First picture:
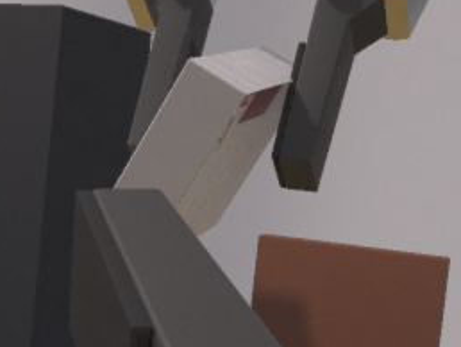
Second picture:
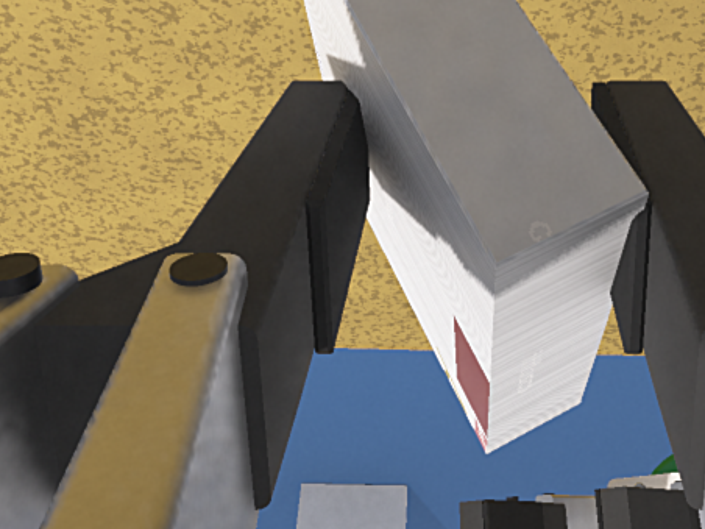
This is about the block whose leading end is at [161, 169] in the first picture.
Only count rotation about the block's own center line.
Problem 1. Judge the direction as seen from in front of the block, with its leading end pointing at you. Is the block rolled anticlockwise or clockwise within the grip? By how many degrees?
28 deg clockwise
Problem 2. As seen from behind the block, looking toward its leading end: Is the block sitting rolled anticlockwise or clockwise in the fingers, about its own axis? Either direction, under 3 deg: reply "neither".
anticlockwise
